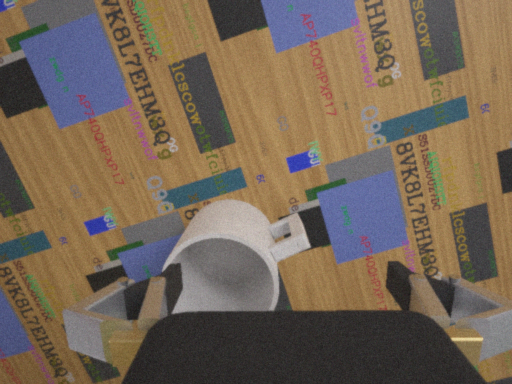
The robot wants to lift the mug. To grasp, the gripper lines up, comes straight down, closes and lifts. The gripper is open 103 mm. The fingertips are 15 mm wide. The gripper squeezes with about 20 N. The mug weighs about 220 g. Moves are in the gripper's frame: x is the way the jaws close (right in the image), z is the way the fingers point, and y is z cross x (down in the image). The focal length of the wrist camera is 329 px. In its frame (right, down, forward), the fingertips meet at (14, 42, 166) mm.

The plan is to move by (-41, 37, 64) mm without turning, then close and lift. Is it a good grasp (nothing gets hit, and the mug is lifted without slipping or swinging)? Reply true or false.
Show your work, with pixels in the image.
Open fingertips: (150, 279) and (292, 278)
Their height above the table: 73 mm
Way in: clear.
The fingers overlap it by 8 mm from their tips.
Width at the pads: 82 mm
Once gripped, the pads press on it head-on.
Weight: about 220 g
Center of mass: (232, 255), 10 mm horizontally from the middle of where it's gripped
The pads can hold that.
Answer: true

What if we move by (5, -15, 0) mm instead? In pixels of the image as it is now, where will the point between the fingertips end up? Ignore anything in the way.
(293, 248)

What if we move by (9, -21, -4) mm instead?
(302, 238)
